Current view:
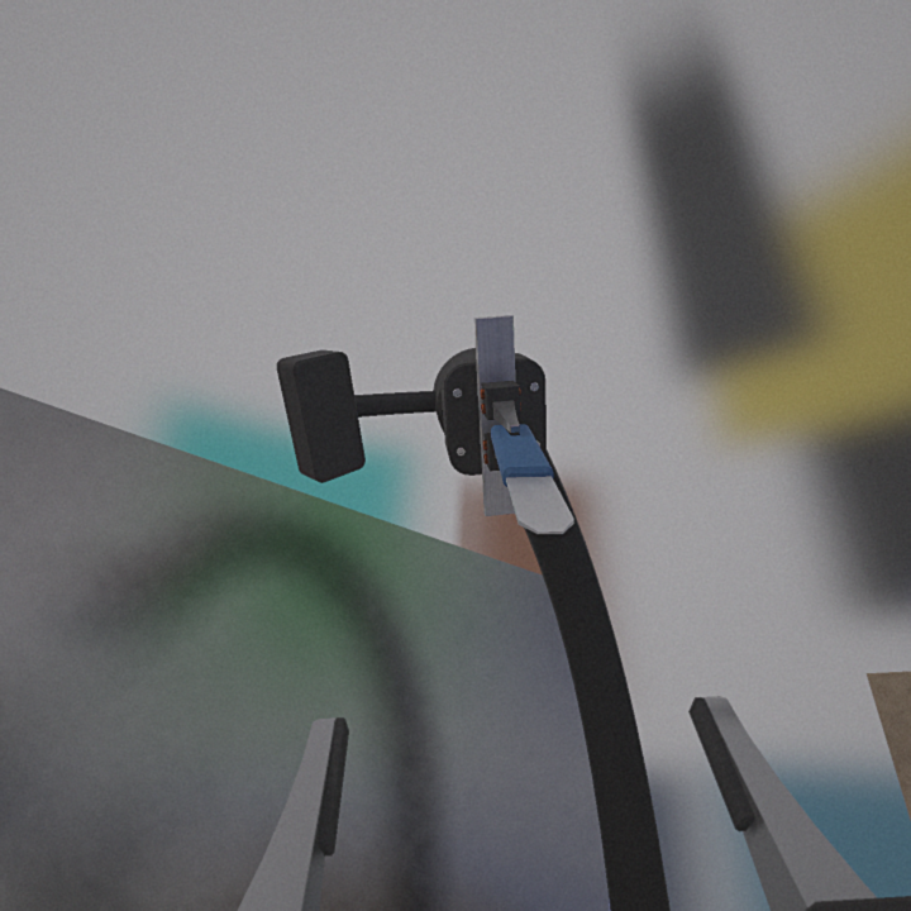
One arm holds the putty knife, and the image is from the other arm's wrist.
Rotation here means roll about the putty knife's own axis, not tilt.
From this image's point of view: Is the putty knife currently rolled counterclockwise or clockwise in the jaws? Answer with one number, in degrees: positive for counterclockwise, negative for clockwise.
-3
